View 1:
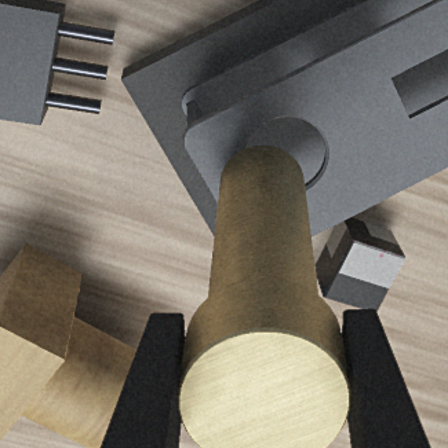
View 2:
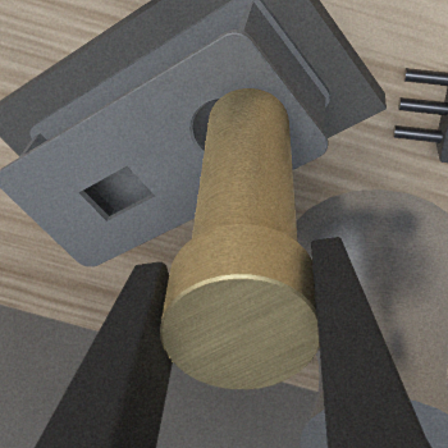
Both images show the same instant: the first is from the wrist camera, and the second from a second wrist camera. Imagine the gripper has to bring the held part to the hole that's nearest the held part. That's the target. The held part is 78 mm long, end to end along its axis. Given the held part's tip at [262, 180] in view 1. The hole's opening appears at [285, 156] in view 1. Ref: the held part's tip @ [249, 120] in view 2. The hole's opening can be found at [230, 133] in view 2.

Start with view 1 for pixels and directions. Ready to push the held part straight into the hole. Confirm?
No. Swing the held part's back end 7 degrees right, pivoting on its tip. Shift the held part 8.5 mm right and 3.7 mm closer to the camera. Then guide it straight in.

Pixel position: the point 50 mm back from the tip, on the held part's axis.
[263, 297]

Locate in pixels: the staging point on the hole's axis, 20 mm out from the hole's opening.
[297, 191]

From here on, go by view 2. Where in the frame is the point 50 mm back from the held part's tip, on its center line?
[244, 235]

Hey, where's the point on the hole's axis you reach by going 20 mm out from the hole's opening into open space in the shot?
[219, 174]

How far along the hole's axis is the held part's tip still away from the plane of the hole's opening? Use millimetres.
2.4 mm

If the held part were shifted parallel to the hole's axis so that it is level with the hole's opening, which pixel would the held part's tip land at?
[250, 115]

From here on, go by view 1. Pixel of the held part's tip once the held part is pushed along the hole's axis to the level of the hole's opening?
[261, 176]

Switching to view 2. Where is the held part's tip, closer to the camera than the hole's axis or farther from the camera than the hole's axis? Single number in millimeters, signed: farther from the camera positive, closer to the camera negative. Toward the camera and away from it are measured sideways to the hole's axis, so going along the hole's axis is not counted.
-8.1
